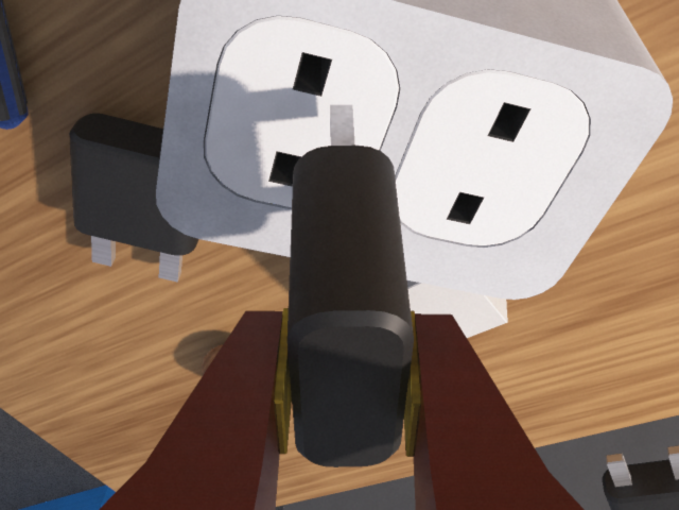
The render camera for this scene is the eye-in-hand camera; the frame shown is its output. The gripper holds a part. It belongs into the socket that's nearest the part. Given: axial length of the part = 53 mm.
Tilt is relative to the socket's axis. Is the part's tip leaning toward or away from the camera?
It's leaning toward the camera.
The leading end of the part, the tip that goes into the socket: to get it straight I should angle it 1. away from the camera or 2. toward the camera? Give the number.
1
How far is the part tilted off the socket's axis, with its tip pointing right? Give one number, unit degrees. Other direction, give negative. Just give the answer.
-2
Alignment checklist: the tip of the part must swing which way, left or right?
right
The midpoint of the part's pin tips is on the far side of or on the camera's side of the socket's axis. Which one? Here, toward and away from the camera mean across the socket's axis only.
far side
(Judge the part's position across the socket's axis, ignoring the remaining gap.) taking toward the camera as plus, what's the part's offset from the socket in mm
-5.1 mm
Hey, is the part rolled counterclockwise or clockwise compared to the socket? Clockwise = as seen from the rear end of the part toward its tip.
counterclockwise
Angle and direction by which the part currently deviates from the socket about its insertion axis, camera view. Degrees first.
15° counterclockwise
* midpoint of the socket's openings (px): (298, 124)
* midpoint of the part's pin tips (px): (340, 166)
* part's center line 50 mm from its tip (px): (349, 389)
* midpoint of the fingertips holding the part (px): (348, 336)
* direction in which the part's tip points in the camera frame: [-0.02, -0.72, 0.69]
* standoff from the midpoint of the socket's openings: 5.6 mm
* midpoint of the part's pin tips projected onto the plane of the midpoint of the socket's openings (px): (341, 148)
